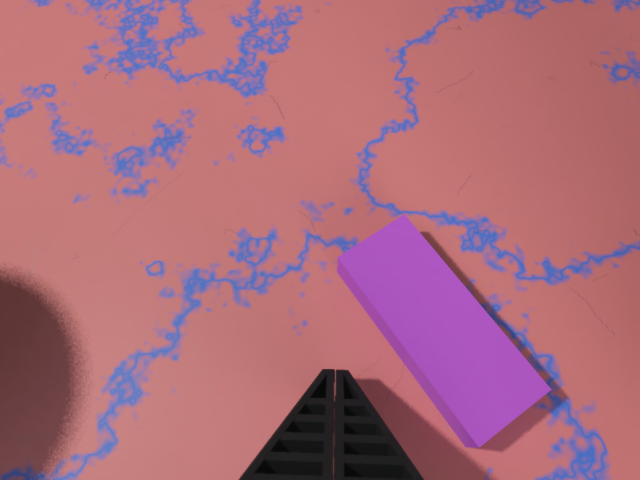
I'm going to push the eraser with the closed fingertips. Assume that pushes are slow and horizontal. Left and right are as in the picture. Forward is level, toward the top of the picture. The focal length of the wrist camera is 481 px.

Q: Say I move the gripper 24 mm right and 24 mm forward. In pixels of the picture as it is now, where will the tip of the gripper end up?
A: (416, 302)

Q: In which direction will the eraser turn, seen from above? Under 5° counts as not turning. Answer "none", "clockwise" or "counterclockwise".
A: clockwise
